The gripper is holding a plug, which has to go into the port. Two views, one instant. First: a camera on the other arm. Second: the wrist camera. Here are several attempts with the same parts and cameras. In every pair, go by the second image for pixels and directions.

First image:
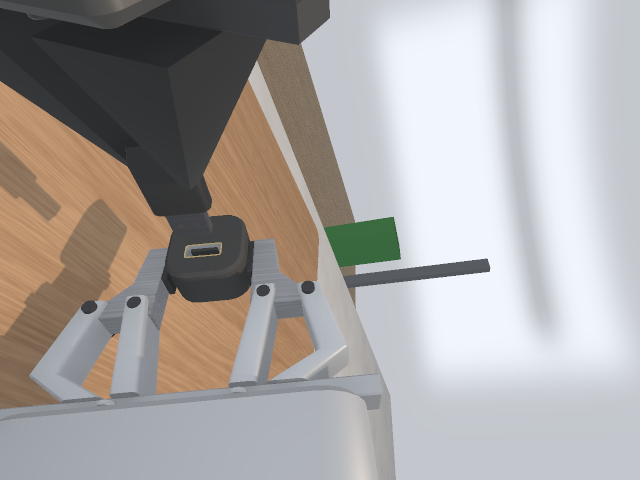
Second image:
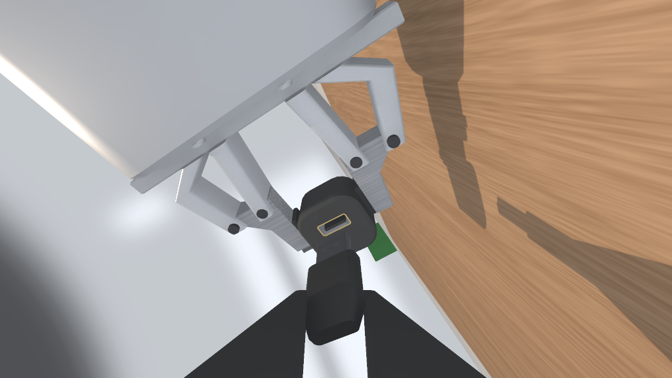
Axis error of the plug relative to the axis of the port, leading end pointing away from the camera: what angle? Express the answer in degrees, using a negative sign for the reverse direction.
0
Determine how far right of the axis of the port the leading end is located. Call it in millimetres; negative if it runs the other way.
-0.1
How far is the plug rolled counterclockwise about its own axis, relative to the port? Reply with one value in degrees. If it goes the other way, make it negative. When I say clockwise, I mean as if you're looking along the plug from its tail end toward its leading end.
0
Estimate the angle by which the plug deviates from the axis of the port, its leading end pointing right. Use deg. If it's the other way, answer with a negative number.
0
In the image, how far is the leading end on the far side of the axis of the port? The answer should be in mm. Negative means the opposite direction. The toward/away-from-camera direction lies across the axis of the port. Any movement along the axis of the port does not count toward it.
-0.1
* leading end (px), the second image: (333, 241)

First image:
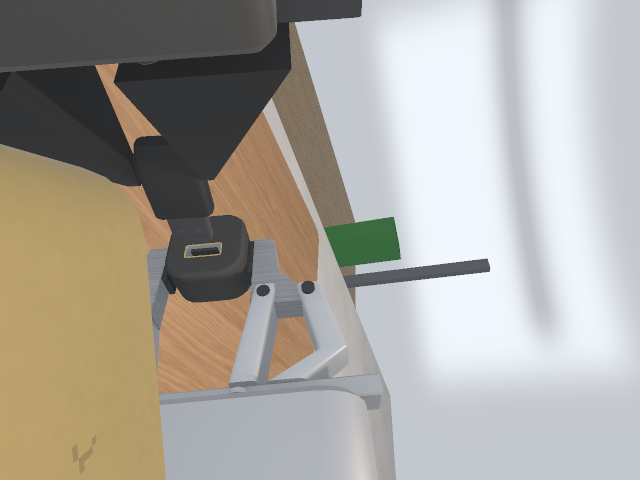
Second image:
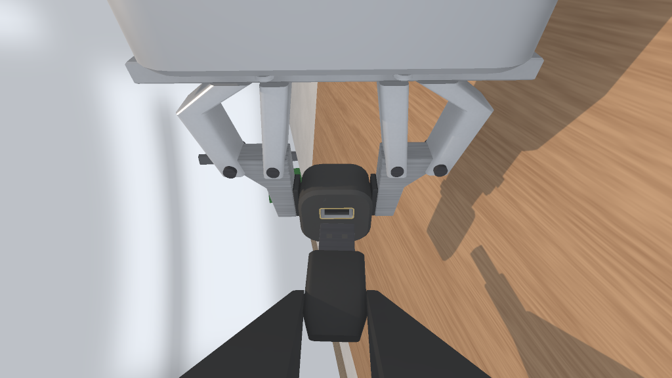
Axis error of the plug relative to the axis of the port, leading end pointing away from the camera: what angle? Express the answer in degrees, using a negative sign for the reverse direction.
-5
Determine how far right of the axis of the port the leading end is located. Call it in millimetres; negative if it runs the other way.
0.2
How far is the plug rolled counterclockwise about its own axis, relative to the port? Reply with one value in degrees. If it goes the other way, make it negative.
-1
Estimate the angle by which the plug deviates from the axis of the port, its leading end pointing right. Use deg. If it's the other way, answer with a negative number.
2
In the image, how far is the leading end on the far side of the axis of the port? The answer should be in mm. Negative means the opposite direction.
-1.6
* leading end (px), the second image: (337, 226)

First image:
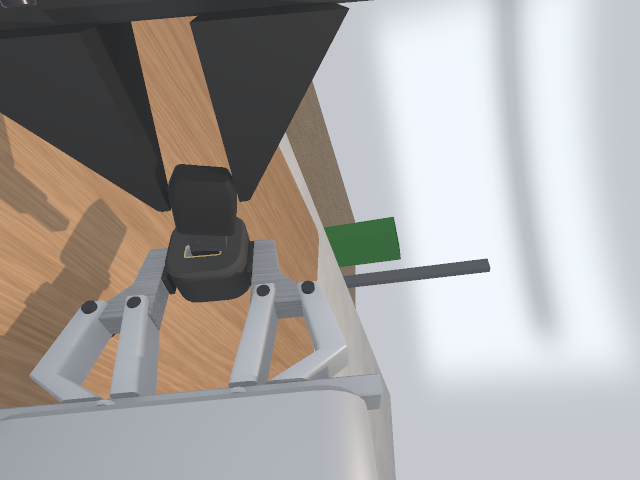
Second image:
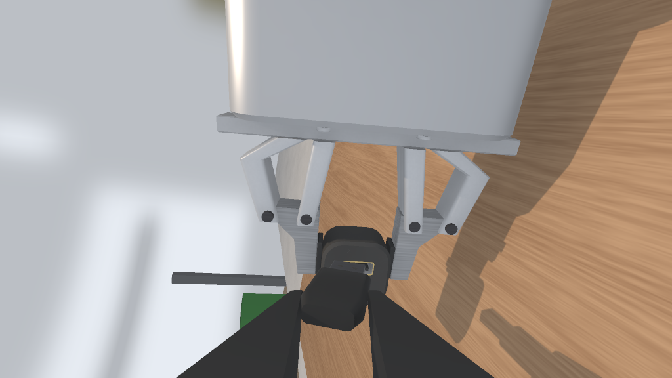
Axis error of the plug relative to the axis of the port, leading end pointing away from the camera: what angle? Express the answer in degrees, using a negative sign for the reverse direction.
12
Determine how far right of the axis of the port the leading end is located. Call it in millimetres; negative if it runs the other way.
-3.2
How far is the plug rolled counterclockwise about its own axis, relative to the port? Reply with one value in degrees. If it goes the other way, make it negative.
0
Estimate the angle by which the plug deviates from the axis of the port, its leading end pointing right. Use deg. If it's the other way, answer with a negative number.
11
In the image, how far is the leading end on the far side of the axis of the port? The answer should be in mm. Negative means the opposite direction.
-4.3
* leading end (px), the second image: (349, 267)

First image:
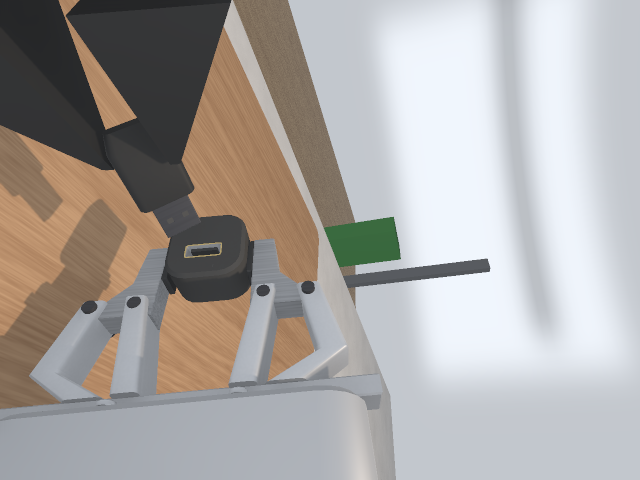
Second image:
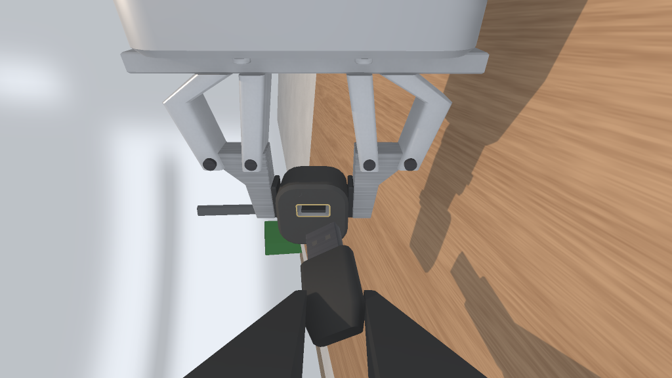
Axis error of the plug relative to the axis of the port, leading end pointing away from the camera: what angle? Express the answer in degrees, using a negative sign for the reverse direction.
-11
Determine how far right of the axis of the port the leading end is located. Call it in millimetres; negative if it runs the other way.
4.2
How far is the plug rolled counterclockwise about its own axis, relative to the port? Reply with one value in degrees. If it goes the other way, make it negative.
29
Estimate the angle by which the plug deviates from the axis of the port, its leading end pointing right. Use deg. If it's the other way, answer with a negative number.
-9
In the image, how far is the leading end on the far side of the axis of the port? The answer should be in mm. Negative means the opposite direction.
1.6
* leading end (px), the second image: (322, 231)

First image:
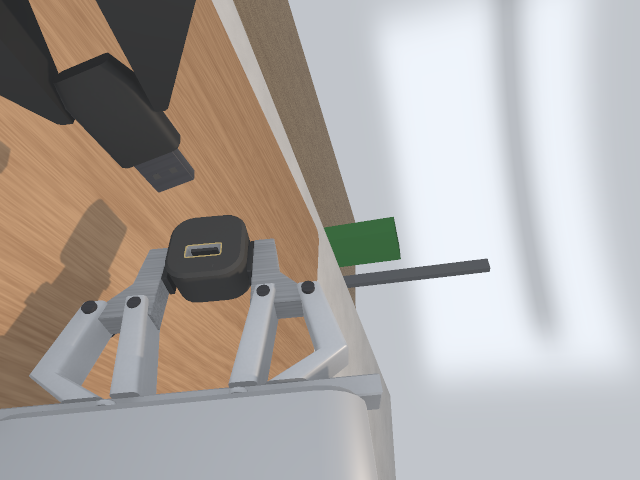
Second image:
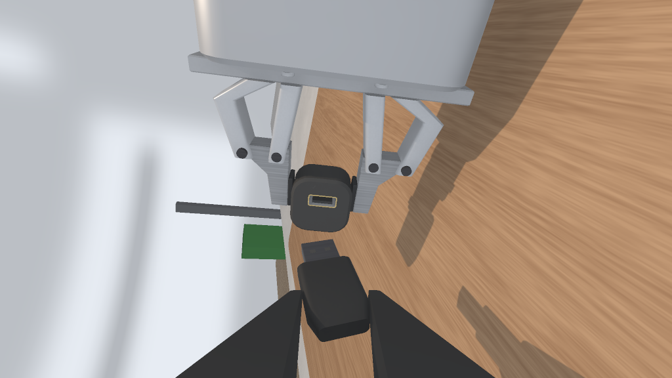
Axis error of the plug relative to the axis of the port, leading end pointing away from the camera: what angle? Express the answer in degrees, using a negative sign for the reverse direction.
3
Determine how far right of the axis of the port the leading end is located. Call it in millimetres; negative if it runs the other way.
-0.7
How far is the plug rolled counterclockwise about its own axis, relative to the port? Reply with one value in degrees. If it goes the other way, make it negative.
7
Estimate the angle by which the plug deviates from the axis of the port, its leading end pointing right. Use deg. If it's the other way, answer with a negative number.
-14
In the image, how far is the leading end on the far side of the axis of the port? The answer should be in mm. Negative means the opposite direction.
1.5
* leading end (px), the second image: (317, 245)
